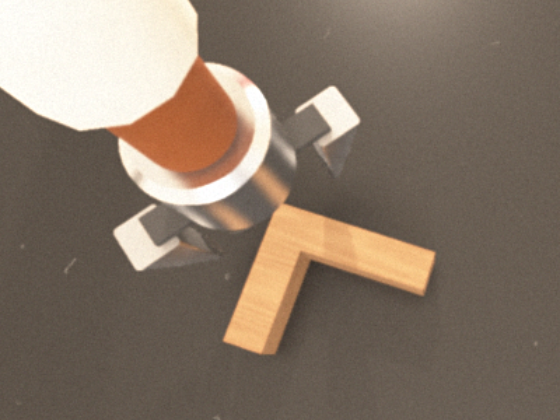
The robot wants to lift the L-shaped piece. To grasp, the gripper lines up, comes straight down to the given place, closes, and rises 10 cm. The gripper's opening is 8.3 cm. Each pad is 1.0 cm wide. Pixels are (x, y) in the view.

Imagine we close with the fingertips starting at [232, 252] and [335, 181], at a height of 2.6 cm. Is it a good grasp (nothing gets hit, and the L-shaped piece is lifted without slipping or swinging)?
No
